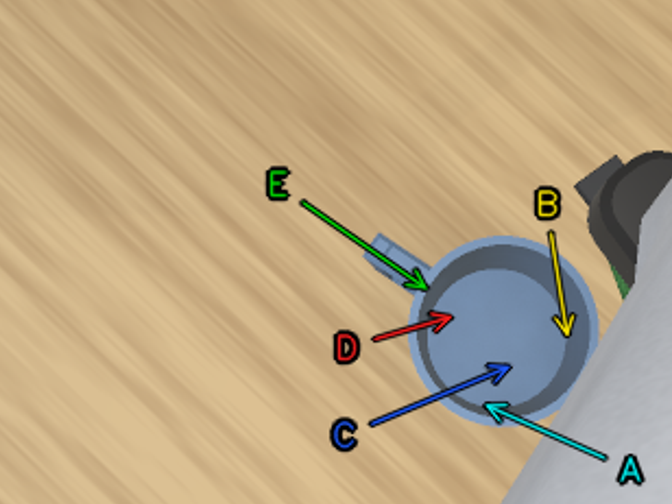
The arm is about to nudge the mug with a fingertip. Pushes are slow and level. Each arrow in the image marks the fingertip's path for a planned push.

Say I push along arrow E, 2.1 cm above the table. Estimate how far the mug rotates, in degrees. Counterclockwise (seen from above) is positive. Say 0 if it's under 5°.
0
